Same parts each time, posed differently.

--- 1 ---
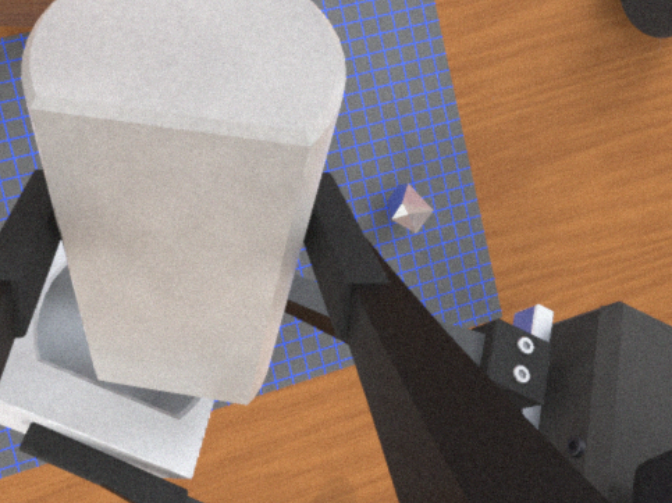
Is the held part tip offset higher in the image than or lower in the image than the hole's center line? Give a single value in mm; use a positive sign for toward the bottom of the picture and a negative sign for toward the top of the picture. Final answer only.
7.0
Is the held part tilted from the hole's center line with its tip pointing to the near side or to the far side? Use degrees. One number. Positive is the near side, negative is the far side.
-15.8
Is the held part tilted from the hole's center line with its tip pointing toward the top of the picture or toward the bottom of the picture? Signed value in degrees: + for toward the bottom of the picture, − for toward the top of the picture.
22.2
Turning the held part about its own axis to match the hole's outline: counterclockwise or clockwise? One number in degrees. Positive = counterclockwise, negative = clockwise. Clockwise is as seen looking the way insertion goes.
-6.2
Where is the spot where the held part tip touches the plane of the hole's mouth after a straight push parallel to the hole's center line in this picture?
[166, 351]
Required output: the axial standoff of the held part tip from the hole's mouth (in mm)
8.6

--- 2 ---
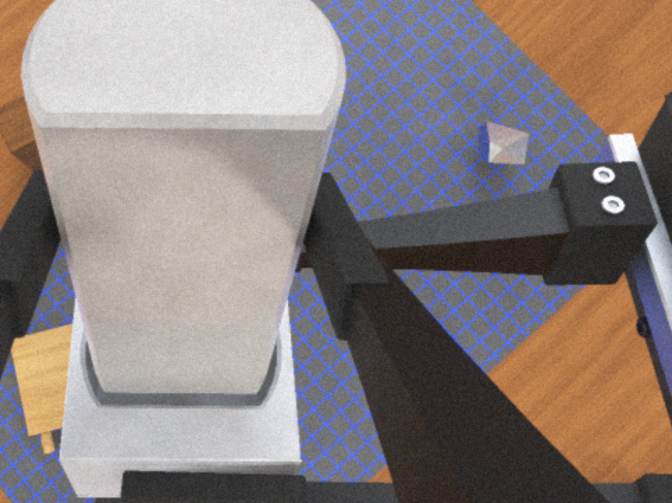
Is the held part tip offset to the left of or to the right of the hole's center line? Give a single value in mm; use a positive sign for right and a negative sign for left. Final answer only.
0.0
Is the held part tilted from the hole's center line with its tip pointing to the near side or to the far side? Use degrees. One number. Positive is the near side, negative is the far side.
0.0
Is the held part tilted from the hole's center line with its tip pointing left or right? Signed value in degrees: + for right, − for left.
0.0
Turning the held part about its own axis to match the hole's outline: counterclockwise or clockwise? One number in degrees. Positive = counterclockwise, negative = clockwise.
0.0
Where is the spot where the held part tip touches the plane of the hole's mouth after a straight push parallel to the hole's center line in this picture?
[181, 346]
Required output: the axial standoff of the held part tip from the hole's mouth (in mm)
0.4

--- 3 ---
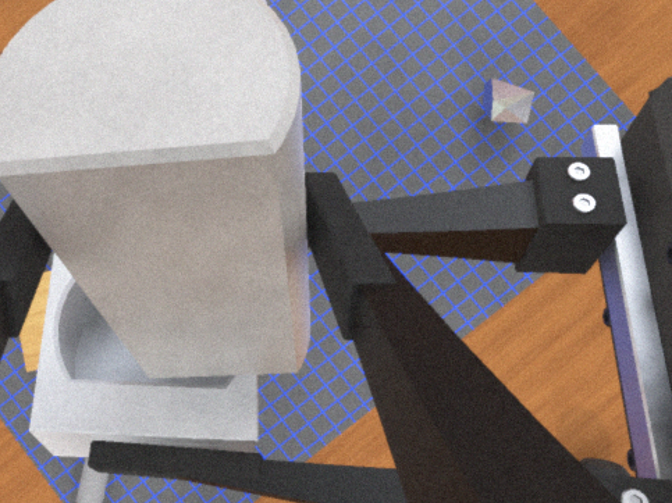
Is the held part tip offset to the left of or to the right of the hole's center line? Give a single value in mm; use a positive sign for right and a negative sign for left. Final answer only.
16.3
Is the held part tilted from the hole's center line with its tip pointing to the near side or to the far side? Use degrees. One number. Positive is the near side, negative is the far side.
1.0
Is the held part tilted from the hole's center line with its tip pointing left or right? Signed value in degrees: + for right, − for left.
9.5
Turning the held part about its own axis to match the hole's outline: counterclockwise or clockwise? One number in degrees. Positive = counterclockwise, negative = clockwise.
-2.1
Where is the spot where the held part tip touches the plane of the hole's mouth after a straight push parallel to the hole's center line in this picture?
[221, 332]
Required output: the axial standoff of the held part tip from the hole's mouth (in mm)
3.2
